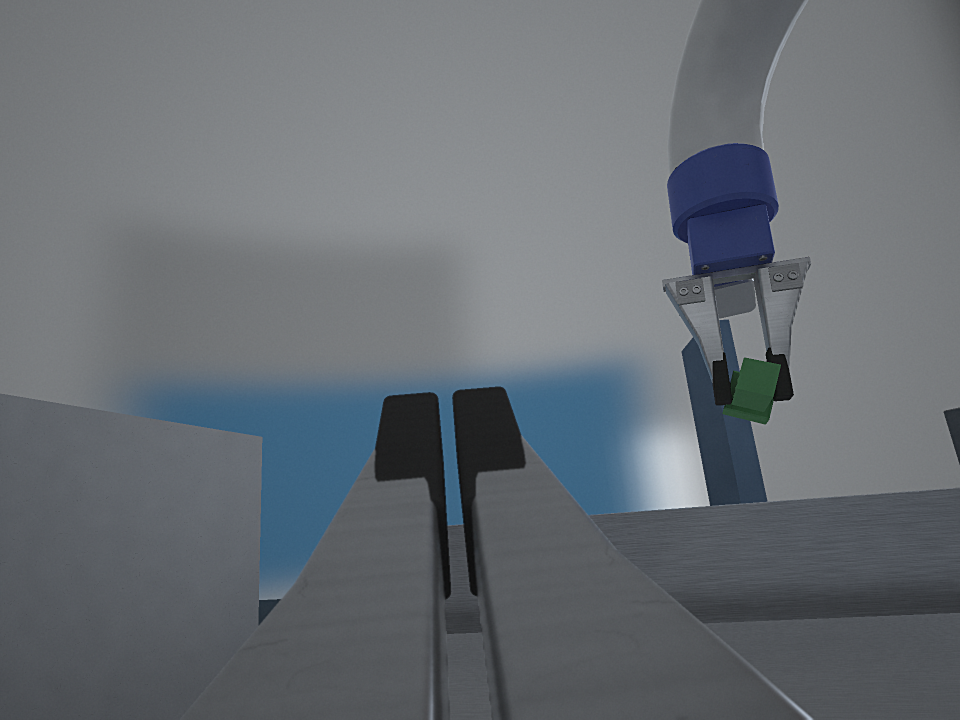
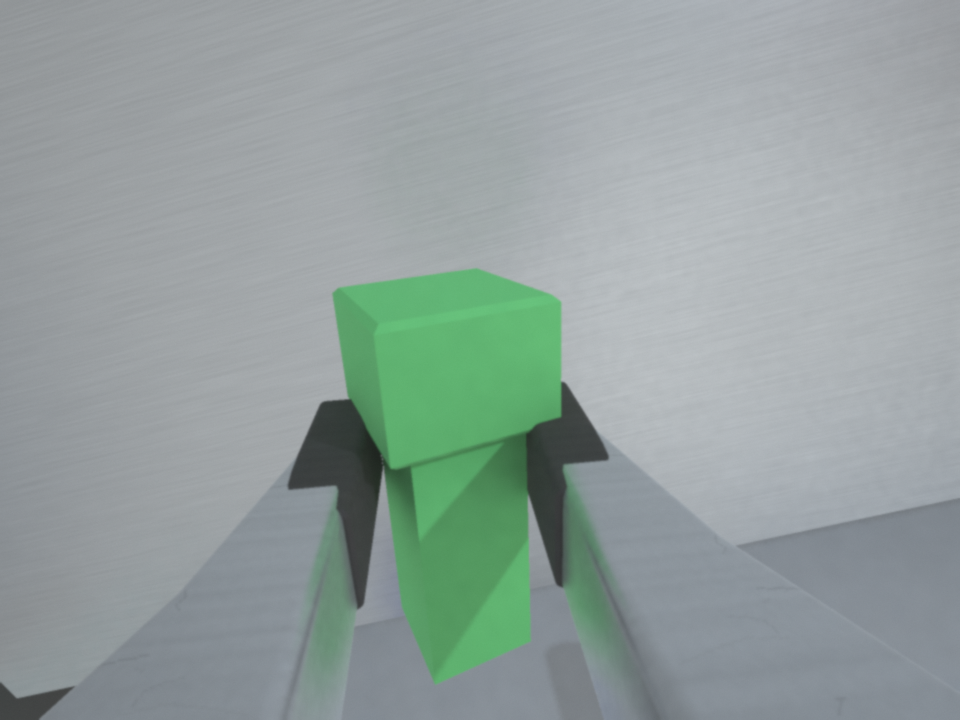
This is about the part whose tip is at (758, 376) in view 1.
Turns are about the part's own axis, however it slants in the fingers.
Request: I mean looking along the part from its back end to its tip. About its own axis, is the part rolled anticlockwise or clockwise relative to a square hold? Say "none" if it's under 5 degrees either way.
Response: anticlockwise
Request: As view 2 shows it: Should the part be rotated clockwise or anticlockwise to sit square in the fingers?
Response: clockwise
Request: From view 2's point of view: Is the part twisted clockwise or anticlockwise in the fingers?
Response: anticlockwise
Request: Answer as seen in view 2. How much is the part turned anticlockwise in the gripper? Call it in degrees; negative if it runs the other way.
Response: 20
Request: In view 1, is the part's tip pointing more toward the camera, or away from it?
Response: toward
